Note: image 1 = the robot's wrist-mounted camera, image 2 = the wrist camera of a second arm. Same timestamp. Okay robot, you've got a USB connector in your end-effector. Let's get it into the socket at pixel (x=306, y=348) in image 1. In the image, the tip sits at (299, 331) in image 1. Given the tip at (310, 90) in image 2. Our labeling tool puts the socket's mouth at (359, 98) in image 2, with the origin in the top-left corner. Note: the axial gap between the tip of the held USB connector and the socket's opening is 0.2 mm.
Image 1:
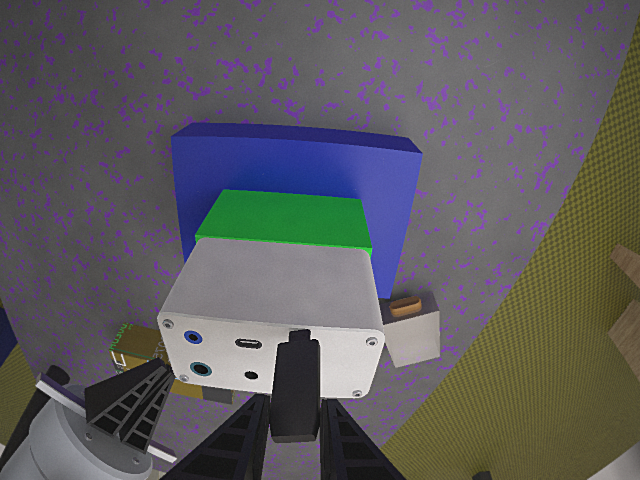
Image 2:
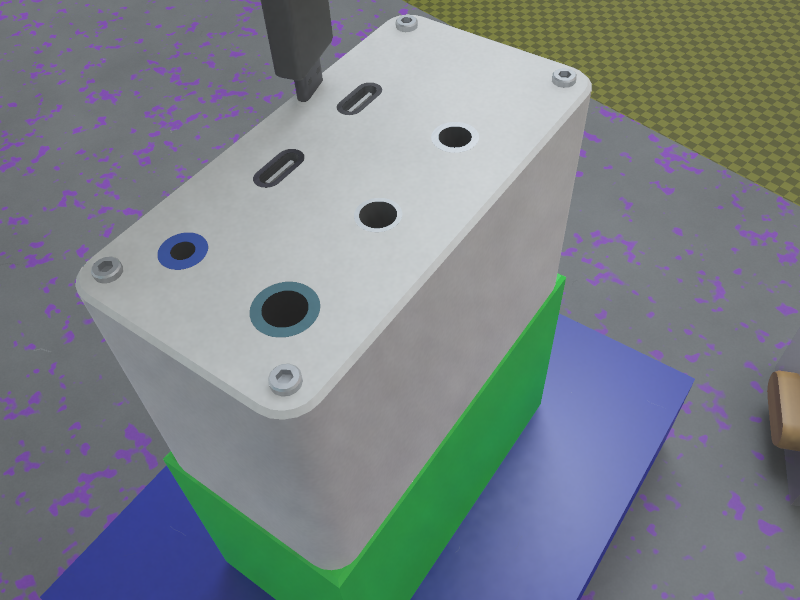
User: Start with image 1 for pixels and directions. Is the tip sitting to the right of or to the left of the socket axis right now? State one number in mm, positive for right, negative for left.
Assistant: -2.9
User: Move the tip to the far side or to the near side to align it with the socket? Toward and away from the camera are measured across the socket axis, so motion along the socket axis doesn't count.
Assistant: Far side
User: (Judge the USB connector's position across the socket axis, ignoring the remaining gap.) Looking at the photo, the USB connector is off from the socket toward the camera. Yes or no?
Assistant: Yes
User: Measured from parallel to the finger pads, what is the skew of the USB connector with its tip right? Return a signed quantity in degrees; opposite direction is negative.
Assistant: 0
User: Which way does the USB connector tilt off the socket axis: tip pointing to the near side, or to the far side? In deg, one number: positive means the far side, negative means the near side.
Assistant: 0
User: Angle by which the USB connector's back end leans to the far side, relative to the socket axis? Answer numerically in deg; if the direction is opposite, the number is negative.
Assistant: 0
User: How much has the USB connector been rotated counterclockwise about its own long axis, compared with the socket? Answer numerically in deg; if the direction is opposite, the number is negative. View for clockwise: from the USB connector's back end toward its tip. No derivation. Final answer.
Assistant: 15
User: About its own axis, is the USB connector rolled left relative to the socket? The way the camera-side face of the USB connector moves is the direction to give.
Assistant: Yes
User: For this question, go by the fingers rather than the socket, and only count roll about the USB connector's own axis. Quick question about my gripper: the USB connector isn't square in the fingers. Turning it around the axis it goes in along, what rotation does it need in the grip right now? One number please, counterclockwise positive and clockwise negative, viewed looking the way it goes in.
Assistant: -15°
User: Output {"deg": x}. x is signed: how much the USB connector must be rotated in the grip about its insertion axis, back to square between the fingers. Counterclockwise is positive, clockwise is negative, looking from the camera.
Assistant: {"deg": -15}
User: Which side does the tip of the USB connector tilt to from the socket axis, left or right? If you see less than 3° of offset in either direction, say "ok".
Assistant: ok
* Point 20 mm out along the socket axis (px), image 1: (304, 389)
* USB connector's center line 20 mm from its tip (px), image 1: (297, 373)
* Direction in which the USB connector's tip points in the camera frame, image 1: [0.00, -0.52, 0.85]
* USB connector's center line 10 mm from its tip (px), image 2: (302, 42)
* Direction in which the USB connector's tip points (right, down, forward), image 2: [0.04, 0.63, 0.77]
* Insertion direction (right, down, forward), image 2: [0.04, 0.63, 0.78]
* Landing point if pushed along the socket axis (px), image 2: (310, 90)
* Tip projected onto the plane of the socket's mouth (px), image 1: (299, 331)
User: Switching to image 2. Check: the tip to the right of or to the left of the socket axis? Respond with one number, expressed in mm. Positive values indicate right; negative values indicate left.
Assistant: -9.0
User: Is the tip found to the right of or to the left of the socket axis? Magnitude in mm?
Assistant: 9.0 mm left
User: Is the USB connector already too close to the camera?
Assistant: No
